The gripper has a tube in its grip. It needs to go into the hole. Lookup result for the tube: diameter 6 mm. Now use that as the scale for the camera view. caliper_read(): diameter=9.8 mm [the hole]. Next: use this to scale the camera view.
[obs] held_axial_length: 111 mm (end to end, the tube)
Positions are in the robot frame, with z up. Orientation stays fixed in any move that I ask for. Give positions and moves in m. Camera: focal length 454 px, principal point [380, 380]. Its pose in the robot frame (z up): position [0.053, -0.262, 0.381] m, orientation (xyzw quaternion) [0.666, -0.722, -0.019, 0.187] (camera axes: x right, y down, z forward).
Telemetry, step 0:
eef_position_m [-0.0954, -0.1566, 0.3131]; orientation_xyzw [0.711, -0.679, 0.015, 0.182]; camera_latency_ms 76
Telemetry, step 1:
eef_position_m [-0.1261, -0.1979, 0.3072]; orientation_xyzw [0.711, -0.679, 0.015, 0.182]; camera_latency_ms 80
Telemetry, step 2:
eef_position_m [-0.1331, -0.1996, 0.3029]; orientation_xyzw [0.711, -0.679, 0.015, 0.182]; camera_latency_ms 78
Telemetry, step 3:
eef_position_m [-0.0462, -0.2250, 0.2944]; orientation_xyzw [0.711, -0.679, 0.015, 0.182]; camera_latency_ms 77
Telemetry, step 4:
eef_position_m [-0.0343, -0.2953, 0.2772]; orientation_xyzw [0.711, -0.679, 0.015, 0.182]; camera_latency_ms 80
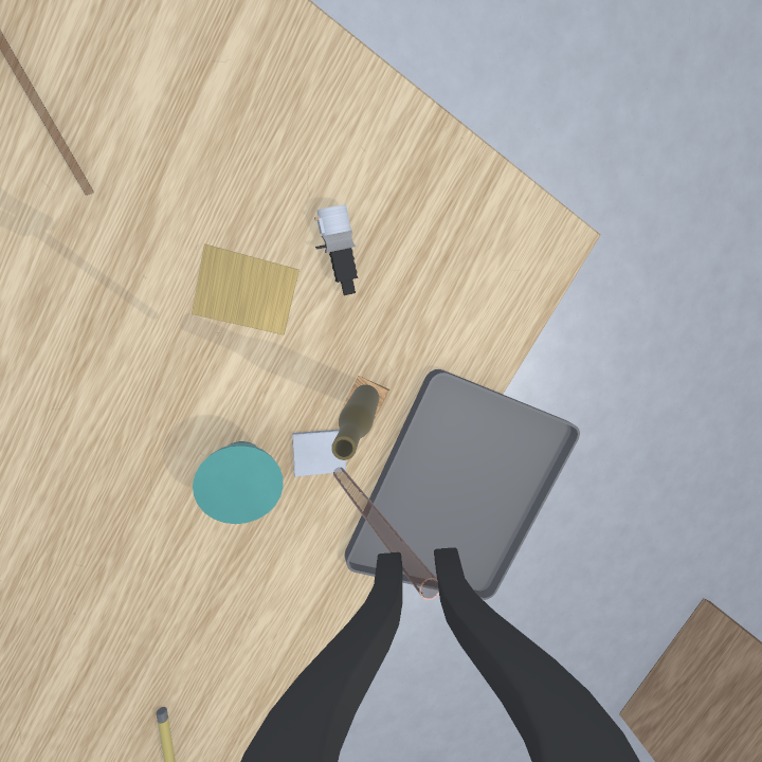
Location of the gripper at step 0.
[-0.0954, -0.1566, 0.3131]

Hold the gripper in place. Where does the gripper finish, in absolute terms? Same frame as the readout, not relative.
[-0.0343, -0.2953, 0.2772]
